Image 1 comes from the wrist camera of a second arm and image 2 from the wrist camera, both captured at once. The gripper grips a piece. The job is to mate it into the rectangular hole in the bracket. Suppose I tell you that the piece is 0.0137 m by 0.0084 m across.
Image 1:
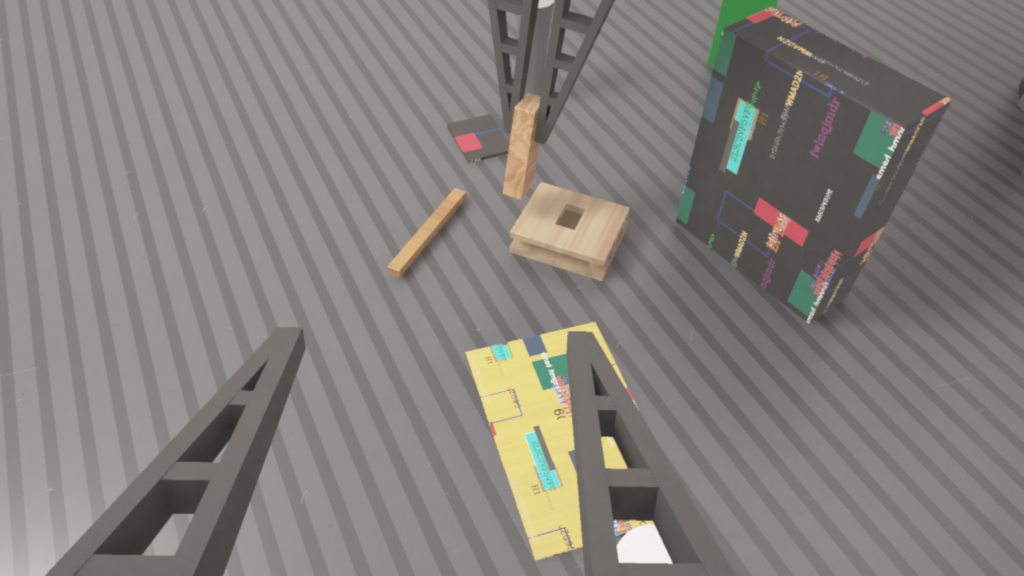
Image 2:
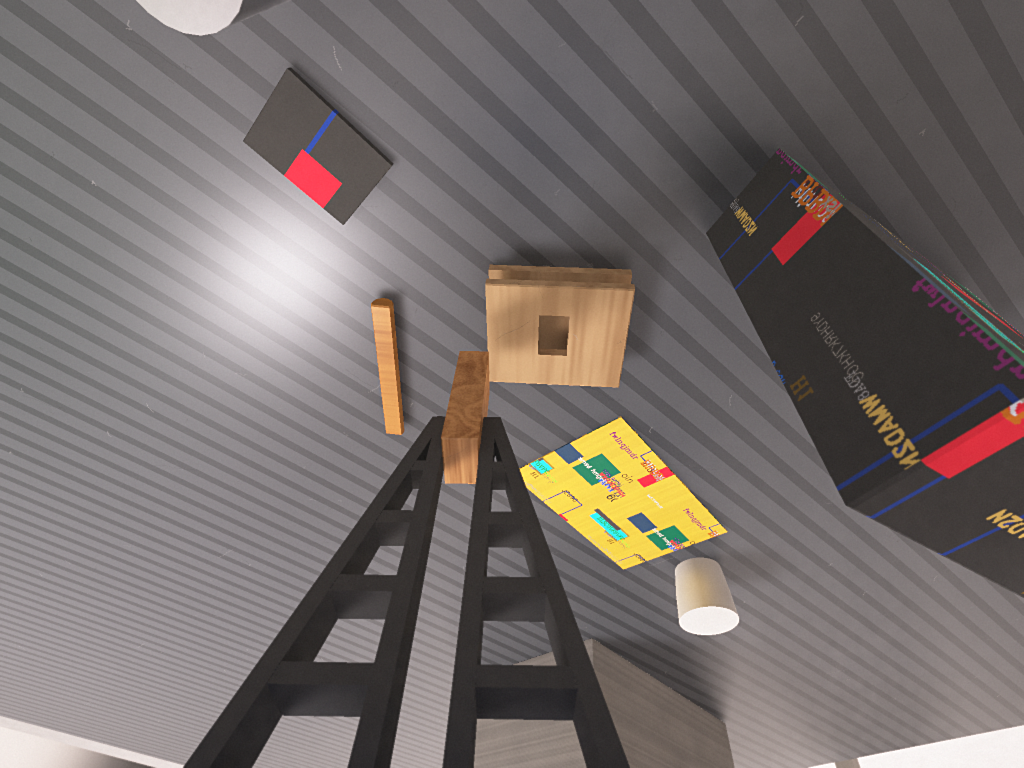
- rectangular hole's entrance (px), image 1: (570, 216)
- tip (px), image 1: (517, 189)
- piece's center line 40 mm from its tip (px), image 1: (530, 105)
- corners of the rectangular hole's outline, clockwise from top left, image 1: (566, 203), (585, 209), (574, 230), (554, 224)
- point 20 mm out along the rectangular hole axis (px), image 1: (574, 181)
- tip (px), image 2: (475, 371)
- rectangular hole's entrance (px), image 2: (553, 336)
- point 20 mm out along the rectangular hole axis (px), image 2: (552, 376)
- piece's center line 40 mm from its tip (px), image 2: (461, 458)
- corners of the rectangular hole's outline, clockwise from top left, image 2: (539, 315), (570, 316), (566, 355), (537, 354)
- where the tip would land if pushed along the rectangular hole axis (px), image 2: (480, 347)
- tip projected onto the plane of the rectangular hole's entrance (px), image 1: (517, 210)

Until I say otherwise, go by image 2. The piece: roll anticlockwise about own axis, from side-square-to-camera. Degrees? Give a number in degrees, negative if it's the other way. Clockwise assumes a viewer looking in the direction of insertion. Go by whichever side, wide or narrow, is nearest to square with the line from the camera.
9

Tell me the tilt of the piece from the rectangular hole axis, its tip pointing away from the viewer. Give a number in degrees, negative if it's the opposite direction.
7

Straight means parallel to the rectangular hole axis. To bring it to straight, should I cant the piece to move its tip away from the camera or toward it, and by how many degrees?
Tip toward the camera, 7°

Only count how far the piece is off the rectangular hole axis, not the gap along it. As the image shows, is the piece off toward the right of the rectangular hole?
No

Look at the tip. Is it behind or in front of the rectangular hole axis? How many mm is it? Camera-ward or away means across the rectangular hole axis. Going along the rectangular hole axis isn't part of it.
behind, 7.7 mm

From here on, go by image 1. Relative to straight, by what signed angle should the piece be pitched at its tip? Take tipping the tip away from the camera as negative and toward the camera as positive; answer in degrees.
-6°

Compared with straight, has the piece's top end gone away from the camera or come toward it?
Away
